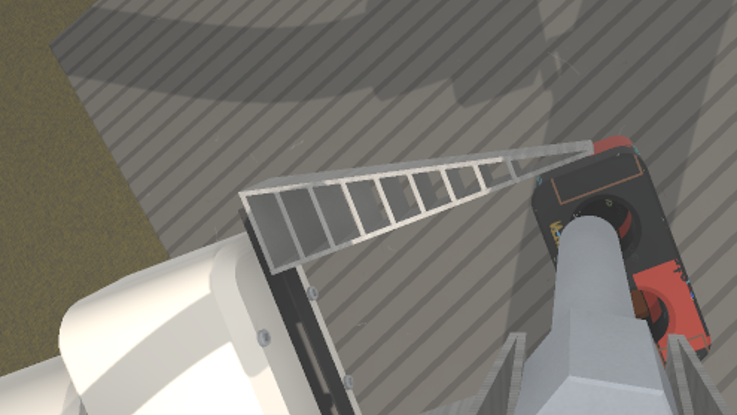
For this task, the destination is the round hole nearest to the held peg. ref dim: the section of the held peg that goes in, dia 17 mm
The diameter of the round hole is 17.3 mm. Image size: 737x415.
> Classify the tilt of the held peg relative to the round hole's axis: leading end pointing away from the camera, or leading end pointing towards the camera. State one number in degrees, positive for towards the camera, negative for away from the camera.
0
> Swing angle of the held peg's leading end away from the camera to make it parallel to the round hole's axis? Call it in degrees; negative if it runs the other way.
0
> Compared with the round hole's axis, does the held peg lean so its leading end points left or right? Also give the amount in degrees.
0 degrees
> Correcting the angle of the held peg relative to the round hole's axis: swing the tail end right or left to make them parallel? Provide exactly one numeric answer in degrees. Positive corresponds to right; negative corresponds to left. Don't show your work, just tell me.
0
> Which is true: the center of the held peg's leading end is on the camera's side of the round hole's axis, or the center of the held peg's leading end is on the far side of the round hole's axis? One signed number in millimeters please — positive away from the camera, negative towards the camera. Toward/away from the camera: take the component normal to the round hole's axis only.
+3.0
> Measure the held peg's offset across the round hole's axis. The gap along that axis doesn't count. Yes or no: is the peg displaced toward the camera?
No
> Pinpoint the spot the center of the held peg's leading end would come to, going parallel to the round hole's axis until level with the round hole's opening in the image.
(588, 242)
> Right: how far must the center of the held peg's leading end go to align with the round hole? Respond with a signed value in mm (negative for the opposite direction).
+5.0
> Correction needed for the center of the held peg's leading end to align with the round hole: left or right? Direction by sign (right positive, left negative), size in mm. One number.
+5.0
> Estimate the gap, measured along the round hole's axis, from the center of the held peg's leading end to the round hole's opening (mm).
2.7 mm
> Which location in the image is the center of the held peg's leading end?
(589, 245)
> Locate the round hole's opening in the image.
(605, 230)
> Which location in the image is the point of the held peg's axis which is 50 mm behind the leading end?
(593, 314)
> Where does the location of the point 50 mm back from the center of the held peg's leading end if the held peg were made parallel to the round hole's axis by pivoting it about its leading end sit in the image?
(593, 314)
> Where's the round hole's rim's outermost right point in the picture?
(635, 227)
